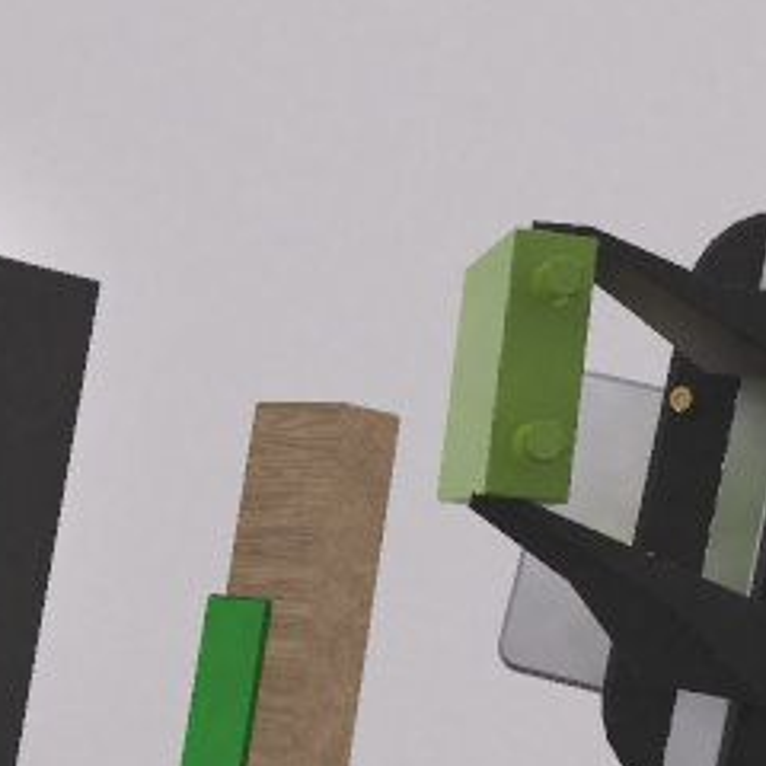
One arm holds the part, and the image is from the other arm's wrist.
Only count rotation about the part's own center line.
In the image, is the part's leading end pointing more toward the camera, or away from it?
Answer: toward

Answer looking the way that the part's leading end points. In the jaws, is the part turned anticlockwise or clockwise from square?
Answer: clockwise

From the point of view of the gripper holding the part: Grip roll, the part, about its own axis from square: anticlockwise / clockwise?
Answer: clockwise
